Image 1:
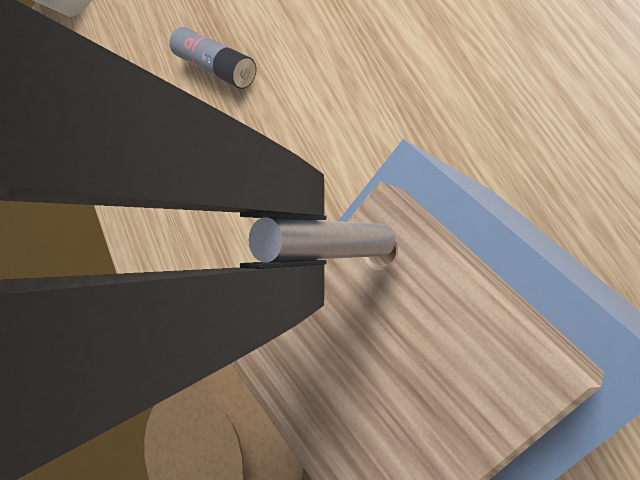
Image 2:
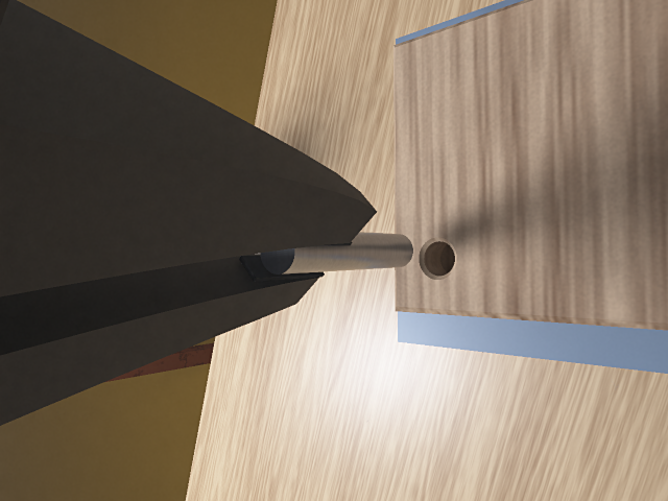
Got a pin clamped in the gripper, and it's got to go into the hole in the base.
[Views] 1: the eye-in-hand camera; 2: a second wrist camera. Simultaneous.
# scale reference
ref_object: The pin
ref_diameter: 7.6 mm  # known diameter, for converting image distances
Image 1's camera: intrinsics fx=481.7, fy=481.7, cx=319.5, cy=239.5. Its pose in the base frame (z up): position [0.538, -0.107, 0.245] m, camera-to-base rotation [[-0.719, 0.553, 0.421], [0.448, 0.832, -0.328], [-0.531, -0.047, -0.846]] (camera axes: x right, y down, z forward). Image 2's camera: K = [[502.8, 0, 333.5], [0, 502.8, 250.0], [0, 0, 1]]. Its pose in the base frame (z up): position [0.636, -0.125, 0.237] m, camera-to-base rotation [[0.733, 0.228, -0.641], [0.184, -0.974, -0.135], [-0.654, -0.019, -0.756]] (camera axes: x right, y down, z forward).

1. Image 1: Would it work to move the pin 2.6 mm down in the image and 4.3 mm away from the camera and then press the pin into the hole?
Not yet. Swing the pin's back end 3° up in the image and 4° towards the camera, pivoting on its leading end. Then make that move, and push it straight in.

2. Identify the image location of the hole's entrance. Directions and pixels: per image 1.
[379, 250]

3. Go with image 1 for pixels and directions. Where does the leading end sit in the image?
[380, 239]

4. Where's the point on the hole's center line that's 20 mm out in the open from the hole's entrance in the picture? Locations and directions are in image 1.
[340, 248]

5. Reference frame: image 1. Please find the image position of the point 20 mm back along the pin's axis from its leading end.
[332, 239]

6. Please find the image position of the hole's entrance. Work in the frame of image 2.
[437, 258]

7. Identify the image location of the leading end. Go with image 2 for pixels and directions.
[398, 250]

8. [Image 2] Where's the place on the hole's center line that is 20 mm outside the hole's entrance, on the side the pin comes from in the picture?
[387, 257]

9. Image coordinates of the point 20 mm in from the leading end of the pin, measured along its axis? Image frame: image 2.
[347, 250]

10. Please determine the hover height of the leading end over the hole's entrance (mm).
9.1

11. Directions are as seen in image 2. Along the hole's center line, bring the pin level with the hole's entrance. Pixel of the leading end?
[419, 251]

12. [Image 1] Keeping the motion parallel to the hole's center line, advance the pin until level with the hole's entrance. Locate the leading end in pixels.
[396, 241]
